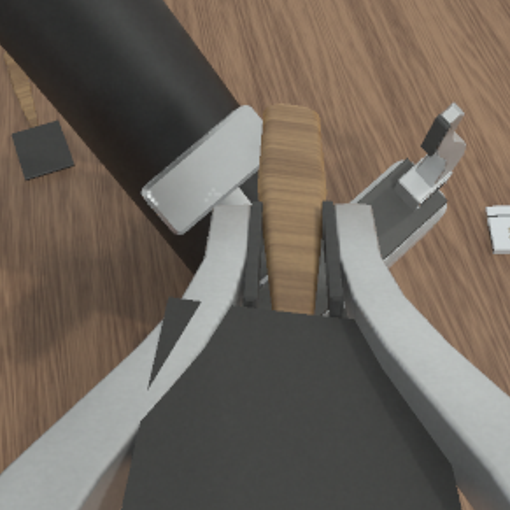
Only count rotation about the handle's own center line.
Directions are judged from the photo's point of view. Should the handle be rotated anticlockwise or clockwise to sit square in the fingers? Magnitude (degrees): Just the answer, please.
8.3° anticlockwise
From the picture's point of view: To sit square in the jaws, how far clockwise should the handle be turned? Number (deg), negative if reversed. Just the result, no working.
-8.3
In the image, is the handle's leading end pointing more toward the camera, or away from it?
away
